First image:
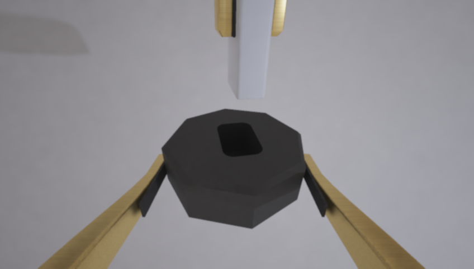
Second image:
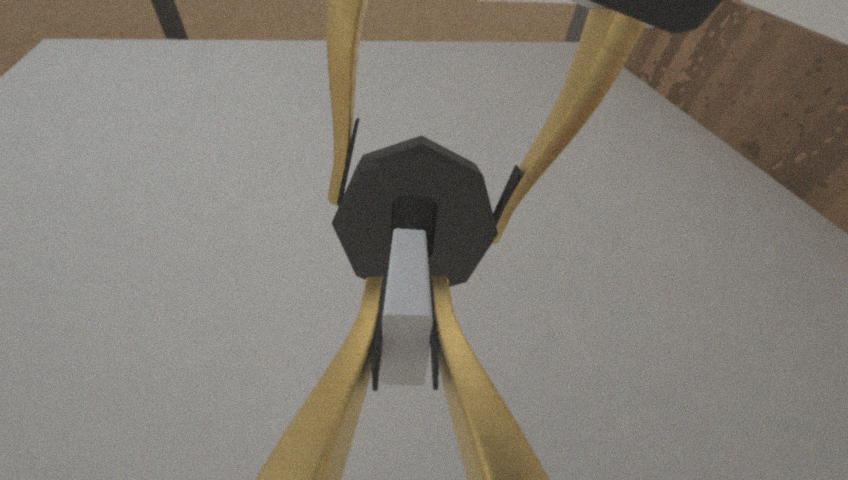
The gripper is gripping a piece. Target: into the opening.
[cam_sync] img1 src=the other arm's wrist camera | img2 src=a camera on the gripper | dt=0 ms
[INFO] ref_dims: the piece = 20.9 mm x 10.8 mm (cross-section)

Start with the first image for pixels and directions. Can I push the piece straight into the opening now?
Yes. It's lined up and straight, so push it straight in.

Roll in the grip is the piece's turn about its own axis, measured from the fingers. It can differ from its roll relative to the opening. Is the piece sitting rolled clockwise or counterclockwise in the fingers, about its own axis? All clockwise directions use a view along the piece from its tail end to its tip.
clockwise
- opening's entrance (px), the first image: (238, 137)
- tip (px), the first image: (244, 89)
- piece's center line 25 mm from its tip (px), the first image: (247, 19)
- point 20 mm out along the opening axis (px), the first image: (239, 97)
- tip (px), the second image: (407, 257)
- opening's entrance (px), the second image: (413, 229)
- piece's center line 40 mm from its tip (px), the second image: (405, 335)
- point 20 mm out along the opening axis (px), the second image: (413, 252)
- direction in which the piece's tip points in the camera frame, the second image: [-0.03, -0.43, 0.90]
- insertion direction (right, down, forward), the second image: [-0.03, -0.43, 0.90]
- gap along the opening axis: 23.3 mm
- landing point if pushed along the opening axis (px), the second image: (408, 229)
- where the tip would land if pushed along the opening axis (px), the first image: (242, 136)
